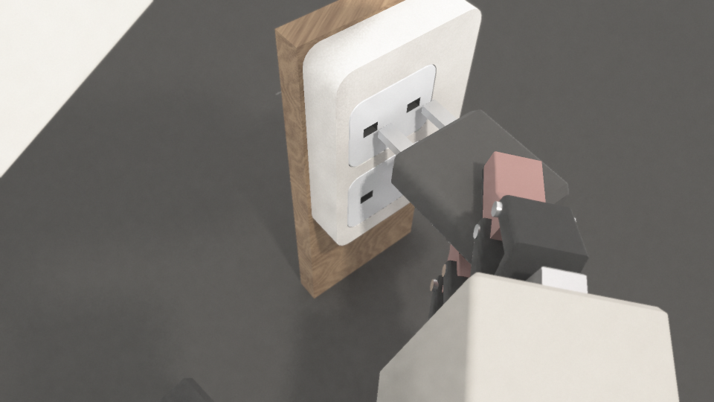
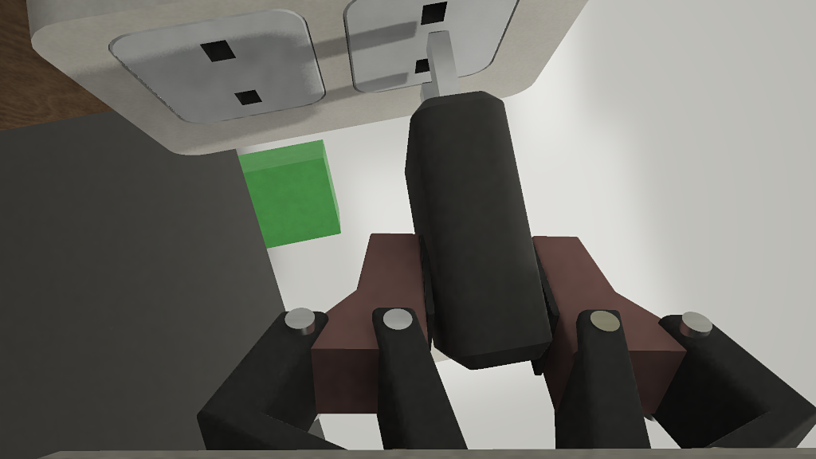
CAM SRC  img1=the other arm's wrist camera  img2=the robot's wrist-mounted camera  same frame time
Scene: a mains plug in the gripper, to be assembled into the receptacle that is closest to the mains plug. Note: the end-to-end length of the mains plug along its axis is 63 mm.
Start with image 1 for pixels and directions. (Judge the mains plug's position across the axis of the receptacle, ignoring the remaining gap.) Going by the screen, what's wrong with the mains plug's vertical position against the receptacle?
It's high
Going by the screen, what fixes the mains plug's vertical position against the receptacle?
Bring it lower
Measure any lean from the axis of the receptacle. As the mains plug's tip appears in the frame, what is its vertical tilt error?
Tip tilted up
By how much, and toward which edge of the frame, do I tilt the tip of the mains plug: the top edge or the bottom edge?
3° toward the bottom edge
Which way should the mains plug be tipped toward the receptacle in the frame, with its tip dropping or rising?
dropping
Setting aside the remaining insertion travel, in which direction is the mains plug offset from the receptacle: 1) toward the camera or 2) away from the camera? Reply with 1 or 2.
2
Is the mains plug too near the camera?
No
